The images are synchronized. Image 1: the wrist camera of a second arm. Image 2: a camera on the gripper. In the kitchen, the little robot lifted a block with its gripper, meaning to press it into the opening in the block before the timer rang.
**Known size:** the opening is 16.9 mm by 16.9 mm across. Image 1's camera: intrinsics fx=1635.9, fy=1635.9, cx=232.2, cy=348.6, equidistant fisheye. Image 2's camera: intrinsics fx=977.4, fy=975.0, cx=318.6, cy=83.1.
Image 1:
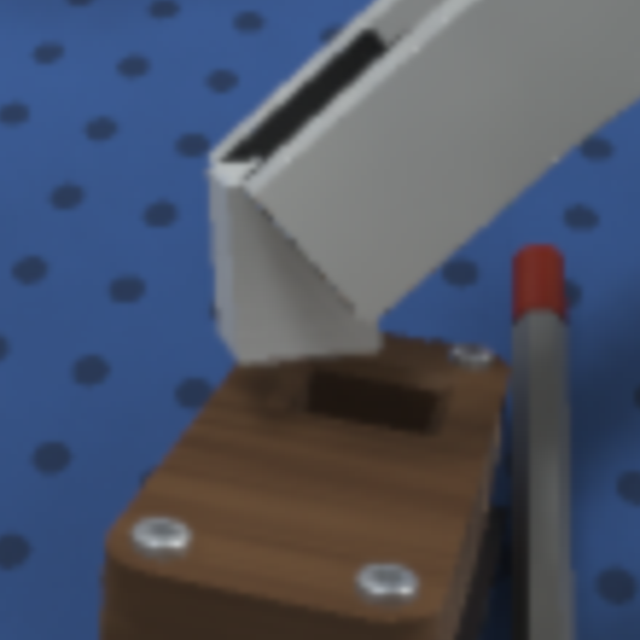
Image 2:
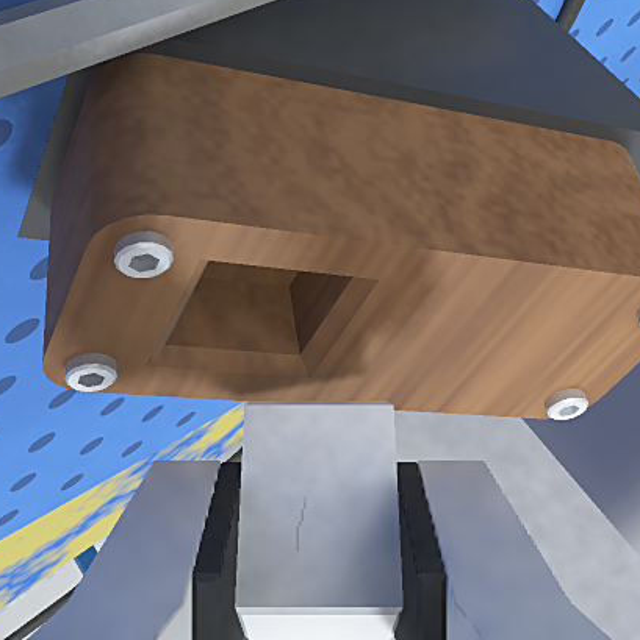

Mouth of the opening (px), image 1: [365, 390]
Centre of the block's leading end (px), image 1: [296, 344]
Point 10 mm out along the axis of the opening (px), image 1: [376, 313]
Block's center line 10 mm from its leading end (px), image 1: [292, 259]
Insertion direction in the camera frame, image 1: [-0.09, 0.93, 0.36]
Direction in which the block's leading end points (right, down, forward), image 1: [0.06, 0.97, 0.23]
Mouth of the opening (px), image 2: [260, 323]
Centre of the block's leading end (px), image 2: [319, 424]
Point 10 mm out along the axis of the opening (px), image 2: [270, 406]
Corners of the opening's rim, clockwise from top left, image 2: [211, 271], [358, 287], [302, 368], [165, 358]
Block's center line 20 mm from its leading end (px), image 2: [319, 621]
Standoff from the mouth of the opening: 8 mm
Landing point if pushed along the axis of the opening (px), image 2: [309, 364]
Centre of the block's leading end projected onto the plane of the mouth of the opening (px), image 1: [289, 405]
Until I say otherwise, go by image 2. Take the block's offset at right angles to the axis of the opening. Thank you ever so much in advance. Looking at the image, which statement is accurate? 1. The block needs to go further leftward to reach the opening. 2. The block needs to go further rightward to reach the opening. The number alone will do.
1
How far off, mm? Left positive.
-5 mm
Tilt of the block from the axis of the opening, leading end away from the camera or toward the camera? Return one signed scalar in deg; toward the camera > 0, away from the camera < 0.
8
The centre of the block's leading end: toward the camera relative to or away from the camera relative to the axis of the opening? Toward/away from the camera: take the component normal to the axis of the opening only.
Away
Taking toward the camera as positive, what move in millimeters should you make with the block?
11 mm
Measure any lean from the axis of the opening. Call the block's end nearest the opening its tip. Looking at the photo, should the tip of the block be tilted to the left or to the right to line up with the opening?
To the left.
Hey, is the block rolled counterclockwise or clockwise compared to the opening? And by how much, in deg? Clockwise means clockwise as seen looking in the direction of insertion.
Counterclockwise, 23°
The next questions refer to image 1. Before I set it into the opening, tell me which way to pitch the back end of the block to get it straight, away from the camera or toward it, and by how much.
Toward the camera by 7°
